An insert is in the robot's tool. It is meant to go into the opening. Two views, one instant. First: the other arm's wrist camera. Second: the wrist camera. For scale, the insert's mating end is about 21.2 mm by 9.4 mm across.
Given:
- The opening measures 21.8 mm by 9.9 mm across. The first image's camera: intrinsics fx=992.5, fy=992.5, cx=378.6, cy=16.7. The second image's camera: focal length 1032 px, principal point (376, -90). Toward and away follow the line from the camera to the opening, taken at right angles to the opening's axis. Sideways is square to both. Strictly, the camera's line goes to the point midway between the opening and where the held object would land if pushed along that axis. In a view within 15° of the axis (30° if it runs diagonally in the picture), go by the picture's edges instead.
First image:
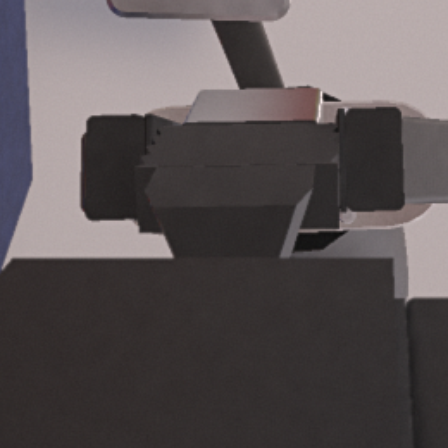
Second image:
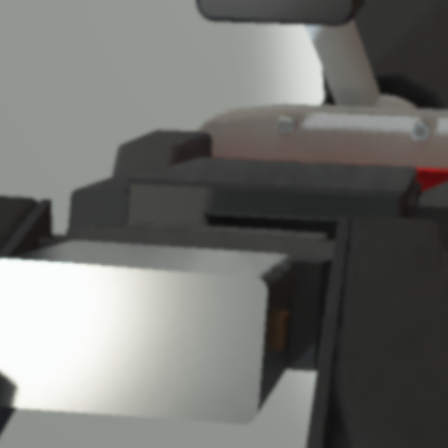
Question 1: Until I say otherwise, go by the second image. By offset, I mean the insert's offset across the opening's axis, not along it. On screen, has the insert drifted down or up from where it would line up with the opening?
Up

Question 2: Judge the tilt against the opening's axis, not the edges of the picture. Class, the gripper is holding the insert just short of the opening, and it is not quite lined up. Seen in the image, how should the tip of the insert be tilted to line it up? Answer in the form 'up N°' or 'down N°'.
up 3.0°

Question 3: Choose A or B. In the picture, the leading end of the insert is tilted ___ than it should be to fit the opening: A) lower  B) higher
A

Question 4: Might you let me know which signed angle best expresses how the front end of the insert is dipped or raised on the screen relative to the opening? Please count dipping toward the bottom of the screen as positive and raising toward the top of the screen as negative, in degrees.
+3.0°

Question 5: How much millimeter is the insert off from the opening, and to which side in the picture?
2 mm to the left
